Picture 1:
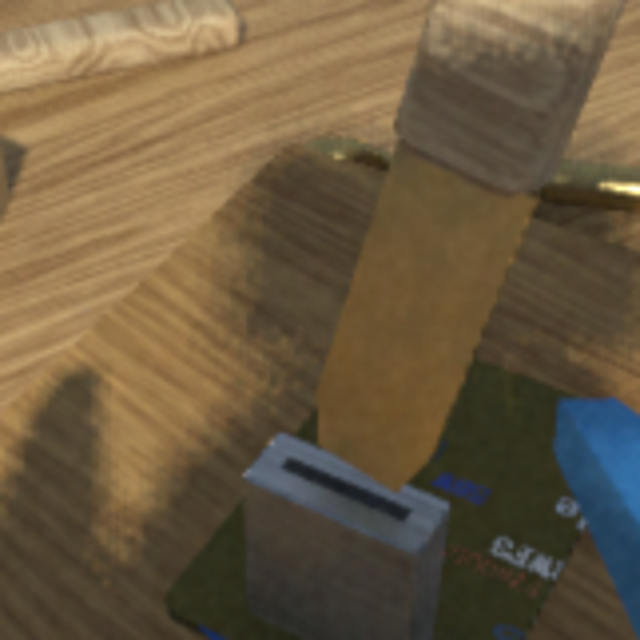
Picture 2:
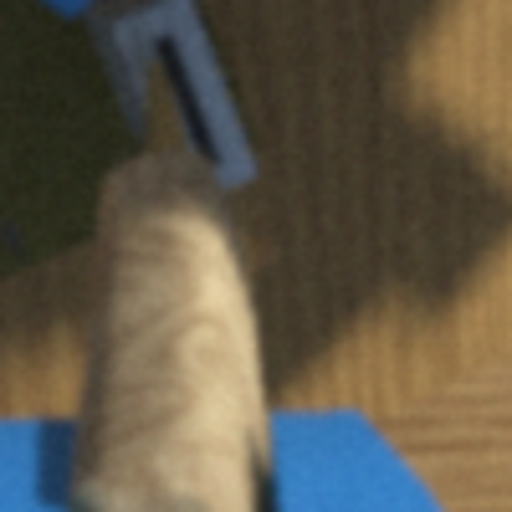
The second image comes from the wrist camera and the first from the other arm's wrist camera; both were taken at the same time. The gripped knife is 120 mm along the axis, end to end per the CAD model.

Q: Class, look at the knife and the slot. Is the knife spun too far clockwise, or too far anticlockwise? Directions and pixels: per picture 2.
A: clockwise
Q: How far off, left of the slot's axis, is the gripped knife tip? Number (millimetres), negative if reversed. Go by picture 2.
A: 2.2
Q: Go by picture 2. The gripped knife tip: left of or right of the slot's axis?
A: Left
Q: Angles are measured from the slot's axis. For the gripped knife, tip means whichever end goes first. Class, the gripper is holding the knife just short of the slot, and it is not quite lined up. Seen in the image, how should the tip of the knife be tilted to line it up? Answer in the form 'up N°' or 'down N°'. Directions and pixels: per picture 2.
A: up 4°
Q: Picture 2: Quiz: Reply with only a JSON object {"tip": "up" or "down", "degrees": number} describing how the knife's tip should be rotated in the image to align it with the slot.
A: {"tip": "up", "degrees": 4}
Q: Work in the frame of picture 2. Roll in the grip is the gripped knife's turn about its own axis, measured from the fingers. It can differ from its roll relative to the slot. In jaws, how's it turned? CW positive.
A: -16°
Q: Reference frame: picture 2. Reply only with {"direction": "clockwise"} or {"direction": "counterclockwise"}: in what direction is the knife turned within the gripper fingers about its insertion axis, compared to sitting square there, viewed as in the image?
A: {"direction": "counterclockwise"}
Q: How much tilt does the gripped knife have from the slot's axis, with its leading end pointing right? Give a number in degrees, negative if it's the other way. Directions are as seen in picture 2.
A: 14
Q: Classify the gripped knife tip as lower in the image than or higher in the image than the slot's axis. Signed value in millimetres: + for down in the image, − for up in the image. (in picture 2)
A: 0.2
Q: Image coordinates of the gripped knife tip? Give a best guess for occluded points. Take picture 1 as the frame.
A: (357, 468)
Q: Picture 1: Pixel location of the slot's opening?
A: (345, 488)
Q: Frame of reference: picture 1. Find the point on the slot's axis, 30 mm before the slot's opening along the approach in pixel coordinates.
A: (353, 314)
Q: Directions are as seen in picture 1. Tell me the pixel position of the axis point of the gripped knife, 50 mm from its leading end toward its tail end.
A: (481, 127)
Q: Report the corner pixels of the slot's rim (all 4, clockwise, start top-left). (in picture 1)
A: (289, 456), (413, 509), (404, 522), (279, 468)
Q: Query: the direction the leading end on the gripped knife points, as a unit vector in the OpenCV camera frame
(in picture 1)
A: [-0.22, 0.78, 0.59]
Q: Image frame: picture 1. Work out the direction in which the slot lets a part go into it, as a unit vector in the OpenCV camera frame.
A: [0.02, 0.73, 0.68]
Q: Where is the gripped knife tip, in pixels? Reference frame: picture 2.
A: (175, 111)
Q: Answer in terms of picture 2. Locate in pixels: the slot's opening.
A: (188, 102)
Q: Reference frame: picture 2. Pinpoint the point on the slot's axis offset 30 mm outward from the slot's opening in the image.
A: (257, 189)
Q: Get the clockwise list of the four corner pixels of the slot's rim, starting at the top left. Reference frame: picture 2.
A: (152, 40), (171, 31), (223, 163), (204, 171)
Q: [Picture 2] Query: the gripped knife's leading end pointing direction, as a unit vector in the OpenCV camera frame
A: [0.01, -0.37, 0.93]
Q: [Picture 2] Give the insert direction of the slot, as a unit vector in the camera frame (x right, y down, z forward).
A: [-0.24, -0.42, 0.87]
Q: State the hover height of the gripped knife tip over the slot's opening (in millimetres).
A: 2.4 mm
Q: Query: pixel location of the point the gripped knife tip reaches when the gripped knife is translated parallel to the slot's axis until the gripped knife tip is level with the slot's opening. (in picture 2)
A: (170, 105)
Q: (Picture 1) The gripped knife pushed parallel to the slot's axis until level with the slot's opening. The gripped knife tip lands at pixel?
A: (356, 480)
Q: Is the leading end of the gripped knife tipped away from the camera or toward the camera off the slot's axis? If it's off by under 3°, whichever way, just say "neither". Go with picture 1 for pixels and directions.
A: Toward
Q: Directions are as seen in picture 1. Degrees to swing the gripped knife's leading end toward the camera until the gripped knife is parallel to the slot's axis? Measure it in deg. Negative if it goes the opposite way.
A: -7
